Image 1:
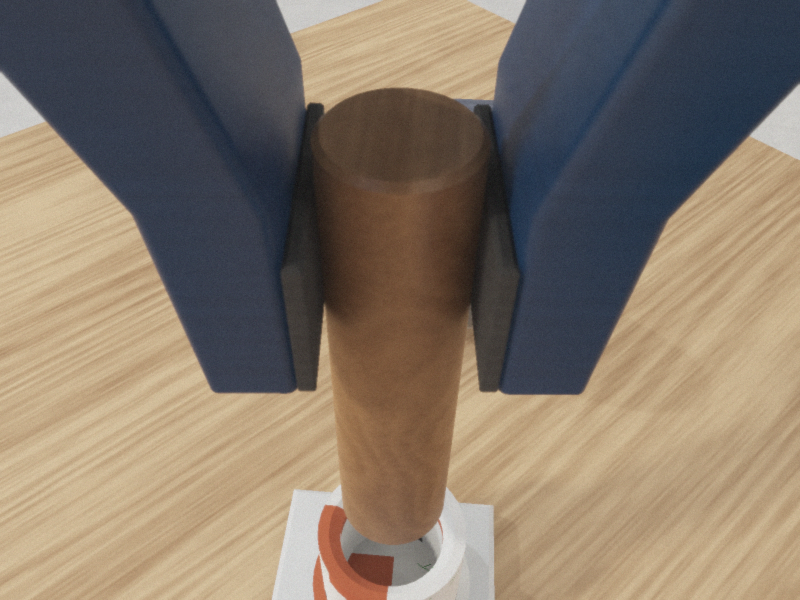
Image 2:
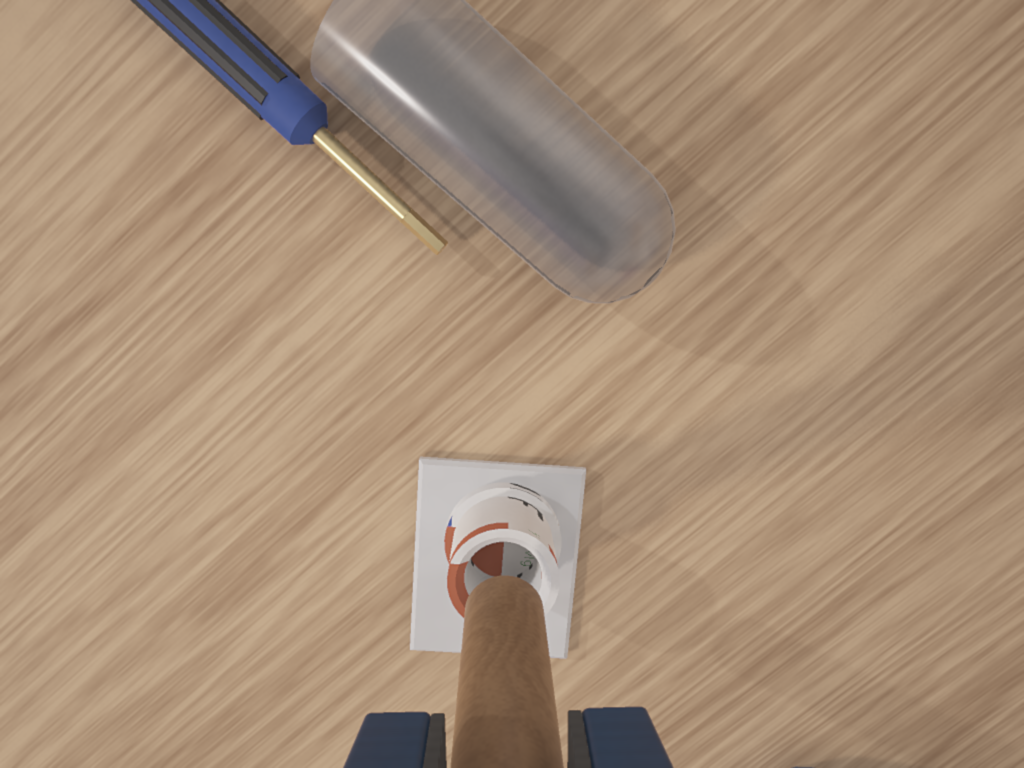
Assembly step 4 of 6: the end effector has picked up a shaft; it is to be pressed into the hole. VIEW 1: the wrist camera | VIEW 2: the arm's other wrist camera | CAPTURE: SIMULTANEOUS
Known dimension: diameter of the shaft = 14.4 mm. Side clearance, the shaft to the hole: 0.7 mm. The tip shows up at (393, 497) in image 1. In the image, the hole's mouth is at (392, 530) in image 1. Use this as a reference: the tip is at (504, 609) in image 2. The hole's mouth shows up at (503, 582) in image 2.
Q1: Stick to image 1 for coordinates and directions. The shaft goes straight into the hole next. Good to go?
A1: Yes. It's lined up and straight, so slide it straight in.
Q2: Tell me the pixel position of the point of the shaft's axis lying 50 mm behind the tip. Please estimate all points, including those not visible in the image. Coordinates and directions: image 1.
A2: (398, 233)
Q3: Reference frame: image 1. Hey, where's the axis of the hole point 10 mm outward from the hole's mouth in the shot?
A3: (392, 498)
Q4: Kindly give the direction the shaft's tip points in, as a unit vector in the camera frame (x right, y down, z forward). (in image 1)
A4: [-0.02, 0.68, 0.73]
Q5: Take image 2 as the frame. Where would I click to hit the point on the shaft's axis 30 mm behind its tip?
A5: (506, 728)
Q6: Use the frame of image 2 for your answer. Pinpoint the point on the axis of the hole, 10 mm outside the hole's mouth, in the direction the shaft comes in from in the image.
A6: (503, 608)
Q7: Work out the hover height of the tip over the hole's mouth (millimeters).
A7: 10 mm
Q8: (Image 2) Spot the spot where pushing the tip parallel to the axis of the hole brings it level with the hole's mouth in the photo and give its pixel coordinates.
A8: (503, 582)
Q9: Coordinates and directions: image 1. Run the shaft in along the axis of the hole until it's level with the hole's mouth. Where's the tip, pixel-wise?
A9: (392, 530)
